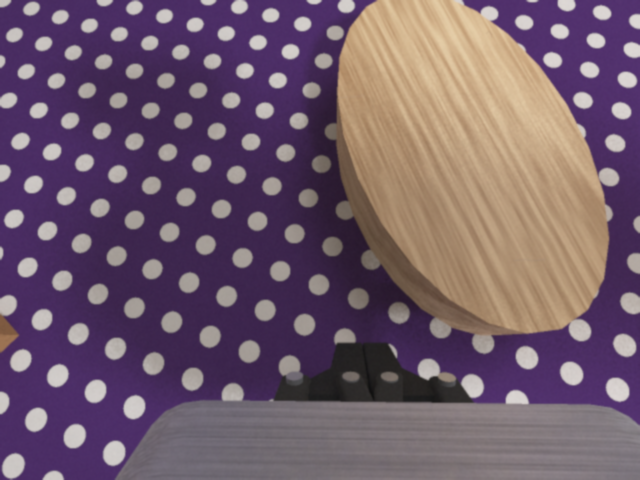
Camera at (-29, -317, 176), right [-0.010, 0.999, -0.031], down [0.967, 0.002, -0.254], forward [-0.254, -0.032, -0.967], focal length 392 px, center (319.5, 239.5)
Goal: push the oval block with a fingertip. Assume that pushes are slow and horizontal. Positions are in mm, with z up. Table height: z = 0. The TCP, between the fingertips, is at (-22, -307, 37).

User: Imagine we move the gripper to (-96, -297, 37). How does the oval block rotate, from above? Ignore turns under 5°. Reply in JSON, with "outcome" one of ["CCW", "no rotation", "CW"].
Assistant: {"outcome": "CW"}

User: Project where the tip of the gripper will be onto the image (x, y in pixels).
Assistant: (385, 162)
